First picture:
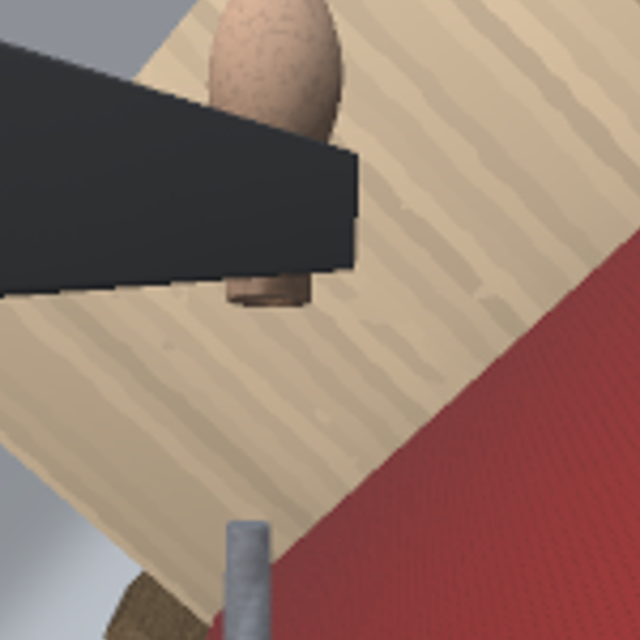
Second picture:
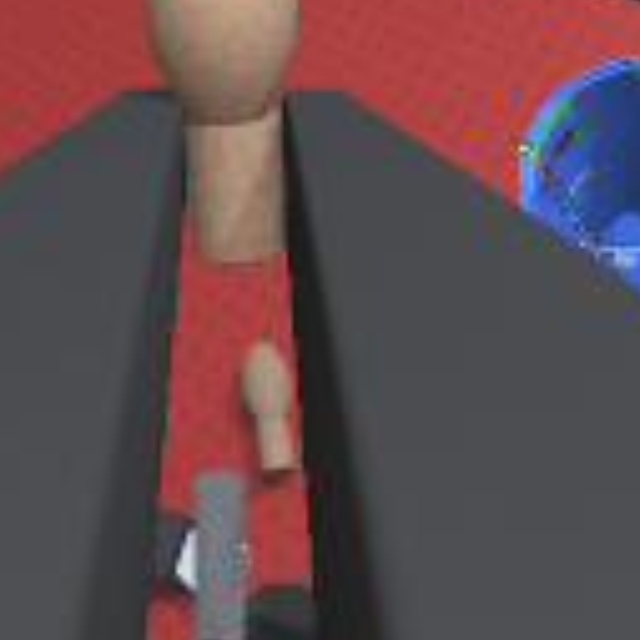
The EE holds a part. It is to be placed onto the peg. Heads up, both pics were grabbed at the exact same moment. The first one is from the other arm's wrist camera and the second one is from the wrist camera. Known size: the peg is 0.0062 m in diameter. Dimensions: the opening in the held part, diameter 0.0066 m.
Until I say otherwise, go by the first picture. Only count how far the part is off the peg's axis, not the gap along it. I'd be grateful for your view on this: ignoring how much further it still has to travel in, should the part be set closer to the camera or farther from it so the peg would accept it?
farther
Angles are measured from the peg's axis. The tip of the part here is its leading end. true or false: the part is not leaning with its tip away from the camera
true
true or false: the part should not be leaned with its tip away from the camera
false
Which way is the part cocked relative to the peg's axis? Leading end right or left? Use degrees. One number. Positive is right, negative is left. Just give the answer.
-1
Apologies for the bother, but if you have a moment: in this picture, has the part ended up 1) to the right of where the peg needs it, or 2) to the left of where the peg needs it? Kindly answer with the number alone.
1
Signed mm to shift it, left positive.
2 mm
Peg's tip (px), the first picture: (248, 524)
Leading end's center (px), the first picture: (268, 302)
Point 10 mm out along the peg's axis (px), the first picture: (249, 450)
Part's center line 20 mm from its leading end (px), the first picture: (273, 145)
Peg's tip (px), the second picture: (219, 485)
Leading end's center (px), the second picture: (242, 248)
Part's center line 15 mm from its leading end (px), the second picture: (231, 120)
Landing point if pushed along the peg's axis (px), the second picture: (241, 481)
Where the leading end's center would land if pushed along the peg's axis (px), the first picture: (265, 526)
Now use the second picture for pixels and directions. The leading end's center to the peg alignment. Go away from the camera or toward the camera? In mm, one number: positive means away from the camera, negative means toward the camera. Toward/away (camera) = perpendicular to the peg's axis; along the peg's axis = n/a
-1
